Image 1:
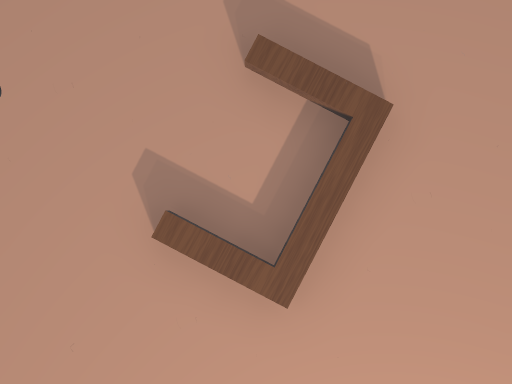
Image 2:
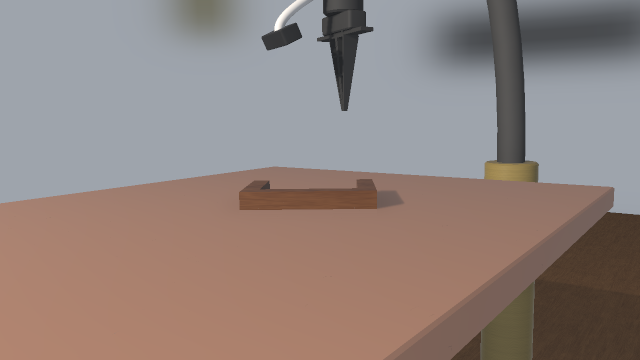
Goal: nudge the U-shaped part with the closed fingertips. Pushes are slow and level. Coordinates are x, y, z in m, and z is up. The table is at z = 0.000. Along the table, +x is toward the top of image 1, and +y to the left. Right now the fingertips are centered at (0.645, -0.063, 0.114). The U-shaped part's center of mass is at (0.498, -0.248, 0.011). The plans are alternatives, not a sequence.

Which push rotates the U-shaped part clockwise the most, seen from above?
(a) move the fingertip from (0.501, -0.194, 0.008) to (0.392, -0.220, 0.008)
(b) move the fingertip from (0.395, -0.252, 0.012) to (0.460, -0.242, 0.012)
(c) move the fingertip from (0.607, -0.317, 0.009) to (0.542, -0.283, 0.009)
(b)

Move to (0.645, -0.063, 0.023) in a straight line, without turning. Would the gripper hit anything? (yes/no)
no

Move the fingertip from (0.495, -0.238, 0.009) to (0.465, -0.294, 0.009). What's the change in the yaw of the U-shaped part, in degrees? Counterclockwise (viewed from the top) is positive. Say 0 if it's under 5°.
9

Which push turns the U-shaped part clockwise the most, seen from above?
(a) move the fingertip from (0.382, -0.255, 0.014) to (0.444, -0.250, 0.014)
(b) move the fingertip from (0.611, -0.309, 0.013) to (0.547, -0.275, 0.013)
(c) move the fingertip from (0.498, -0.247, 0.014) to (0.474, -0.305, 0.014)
(a)

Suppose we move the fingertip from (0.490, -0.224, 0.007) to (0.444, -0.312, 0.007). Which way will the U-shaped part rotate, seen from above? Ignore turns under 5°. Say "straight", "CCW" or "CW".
CCW

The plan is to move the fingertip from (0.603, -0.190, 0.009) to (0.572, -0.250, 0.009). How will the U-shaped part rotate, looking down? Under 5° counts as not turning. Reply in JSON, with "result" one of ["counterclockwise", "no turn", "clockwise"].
{"result": "clockwise"}

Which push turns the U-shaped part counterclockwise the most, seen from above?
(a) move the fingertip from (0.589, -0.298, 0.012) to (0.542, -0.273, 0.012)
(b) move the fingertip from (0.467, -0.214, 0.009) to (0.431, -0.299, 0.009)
(b)

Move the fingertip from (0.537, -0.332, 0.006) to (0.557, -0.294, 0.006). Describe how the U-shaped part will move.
It slides, and turns counterclockwise by about 15° (seen from above).

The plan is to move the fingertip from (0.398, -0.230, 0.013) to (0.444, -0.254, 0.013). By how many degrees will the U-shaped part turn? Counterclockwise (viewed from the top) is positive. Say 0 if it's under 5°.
8

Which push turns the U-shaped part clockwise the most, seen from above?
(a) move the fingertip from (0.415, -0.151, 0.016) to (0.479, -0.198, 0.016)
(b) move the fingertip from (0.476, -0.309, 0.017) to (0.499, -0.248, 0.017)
(a)
